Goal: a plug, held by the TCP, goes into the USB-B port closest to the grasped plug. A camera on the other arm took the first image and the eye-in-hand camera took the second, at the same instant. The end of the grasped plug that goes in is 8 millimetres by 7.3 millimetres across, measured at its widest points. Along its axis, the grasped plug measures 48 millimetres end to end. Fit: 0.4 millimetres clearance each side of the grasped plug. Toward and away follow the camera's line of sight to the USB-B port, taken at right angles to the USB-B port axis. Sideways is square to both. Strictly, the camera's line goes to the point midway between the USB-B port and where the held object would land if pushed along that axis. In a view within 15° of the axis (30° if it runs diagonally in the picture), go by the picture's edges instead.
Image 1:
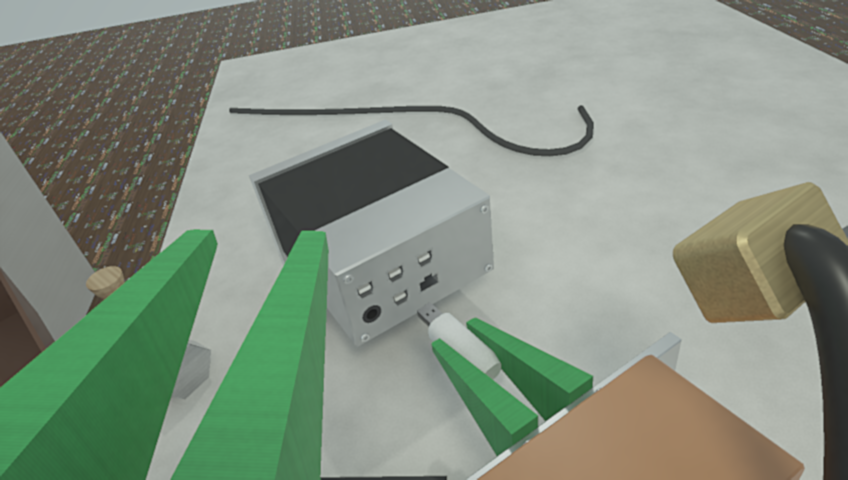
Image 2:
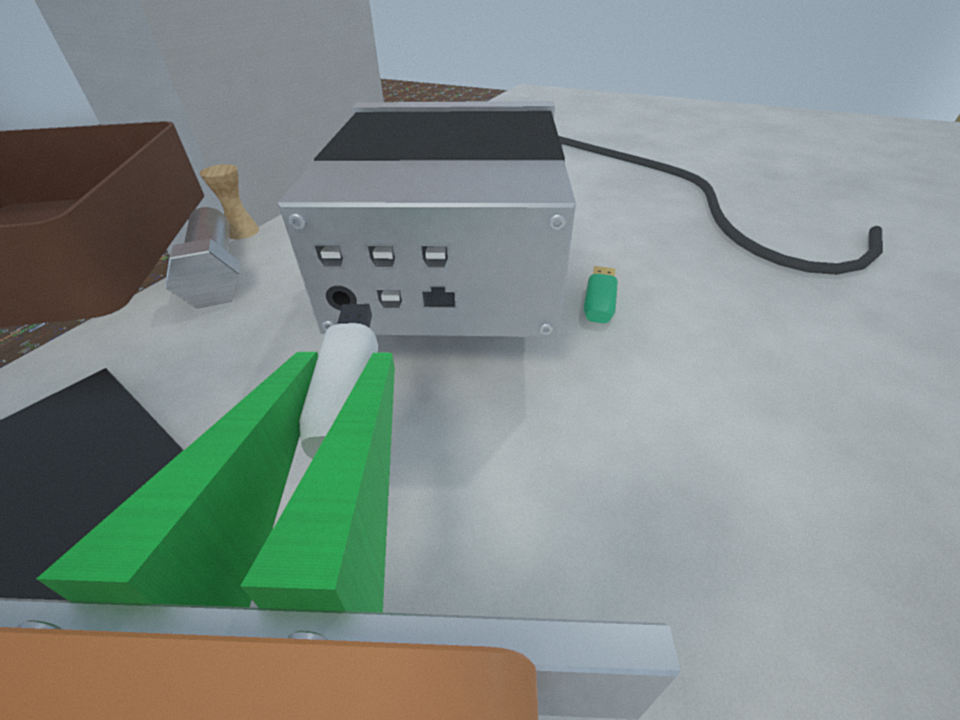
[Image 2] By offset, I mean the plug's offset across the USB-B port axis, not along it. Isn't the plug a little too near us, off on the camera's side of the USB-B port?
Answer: No
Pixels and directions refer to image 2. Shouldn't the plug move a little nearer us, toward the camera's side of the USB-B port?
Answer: Yes
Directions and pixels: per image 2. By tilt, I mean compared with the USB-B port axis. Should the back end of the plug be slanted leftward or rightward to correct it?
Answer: It should be slanted leftward.
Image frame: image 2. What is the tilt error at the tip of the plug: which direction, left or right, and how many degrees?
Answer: Left, 6°
